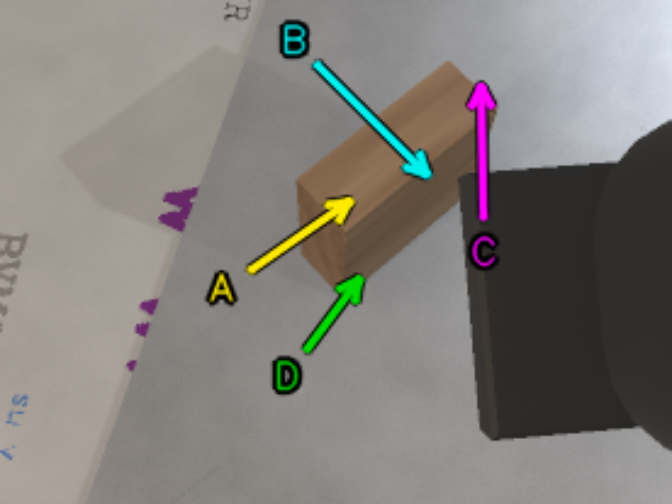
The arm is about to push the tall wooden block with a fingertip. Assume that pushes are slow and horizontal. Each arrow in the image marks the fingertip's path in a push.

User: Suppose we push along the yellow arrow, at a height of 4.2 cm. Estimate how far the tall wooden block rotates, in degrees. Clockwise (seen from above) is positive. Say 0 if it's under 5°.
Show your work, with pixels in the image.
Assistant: The push goes from (251, 269) to (349, 201).
In the image, it goes mostly right.
The center of mass is at (392, 185). Projected to the push's height, it's at (394, 170).
The push's line passes through the center of mass.
Pushing right, through the center of mass, slides it with almost no turn.
Answer: 0
